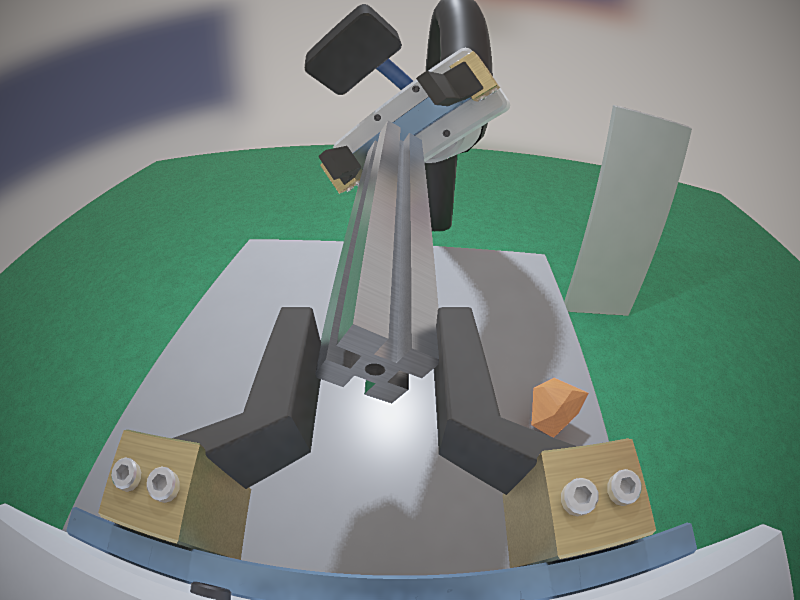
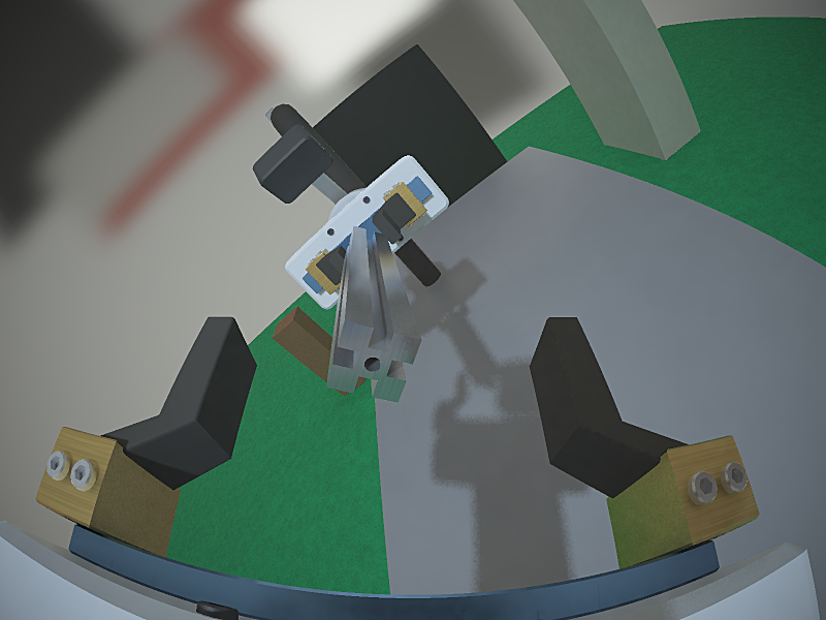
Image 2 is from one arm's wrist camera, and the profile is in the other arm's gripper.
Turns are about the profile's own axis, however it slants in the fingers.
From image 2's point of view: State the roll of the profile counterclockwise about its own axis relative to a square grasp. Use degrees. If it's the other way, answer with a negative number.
32
